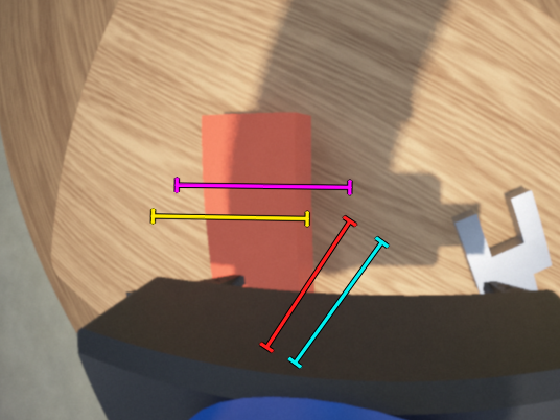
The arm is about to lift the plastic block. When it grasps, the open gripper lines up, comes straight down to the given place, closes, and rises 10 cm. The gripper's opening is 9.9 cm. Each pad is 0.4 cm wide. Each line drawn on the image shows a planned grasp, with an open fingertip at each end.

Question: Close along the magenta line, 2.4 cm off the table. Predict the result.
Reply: It's held firmly, and lifts cleanly.
